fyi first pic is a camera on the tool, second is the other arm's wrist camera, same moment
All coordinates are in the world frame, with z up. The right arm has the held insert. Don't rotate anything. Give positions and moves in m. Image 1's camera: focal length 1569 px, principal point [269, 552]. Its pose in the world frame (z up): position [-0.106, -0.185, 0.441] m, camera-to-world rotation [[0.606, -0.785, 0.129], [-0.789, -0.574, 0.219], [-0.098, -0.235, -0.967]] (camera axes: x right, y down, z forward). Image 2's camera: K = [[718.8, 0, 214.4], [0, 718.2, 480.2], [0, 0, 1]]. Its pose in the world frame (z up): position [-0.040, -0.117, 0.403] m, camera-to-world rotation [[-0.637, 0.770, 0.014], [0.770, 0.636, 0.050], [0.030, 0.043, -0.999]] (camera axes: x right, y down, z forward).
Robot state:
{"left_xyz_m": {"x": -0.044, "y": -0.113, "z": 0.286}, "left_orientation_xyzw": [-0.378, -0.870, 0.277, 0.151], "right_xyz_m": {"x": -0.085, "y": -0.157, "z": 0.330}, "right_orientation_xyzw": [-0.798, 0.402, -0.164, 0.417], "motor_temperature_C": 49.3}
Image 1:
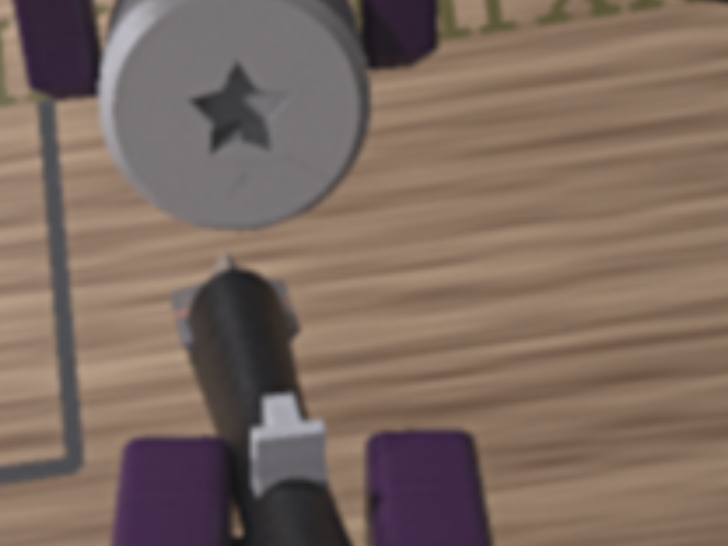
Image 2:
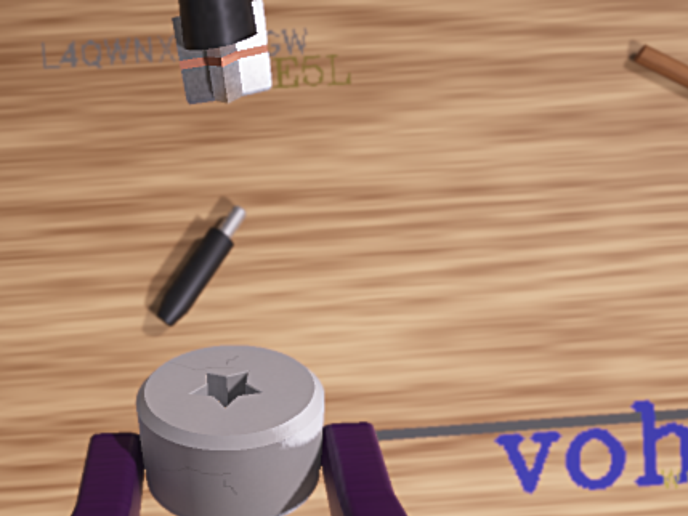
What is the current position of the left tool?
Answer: {"x": -0.044, "y": -0.113, "z": 0.286}
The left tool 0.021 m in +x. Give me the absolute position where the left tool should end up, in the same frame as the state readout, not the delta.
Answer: {"x": -0.023, "y": -0.113, "z": 0.286}
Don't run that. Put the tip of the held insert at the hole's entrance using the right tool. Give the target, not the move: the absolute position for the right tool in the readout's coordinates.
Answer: {"x": -0.061, "y": -0.136, "z": 0.305}
